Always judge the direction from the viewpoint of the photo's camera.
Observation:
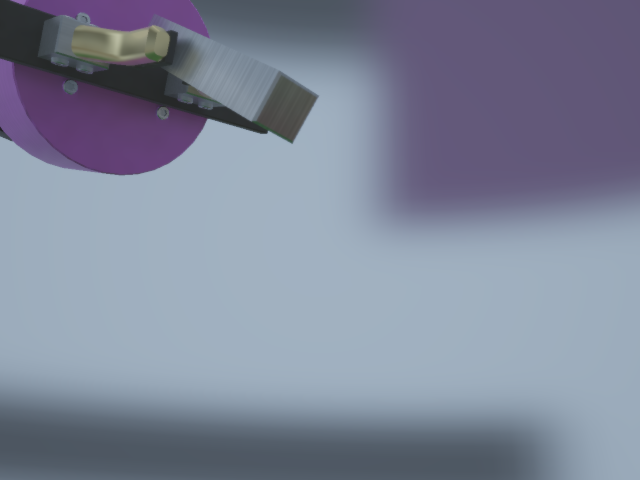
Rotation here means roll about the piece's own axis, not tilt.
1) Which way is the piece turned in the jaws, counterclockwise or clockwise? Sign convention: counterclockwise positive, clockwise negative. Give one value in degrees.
-11
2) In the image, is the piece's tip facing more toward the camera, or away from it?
toward
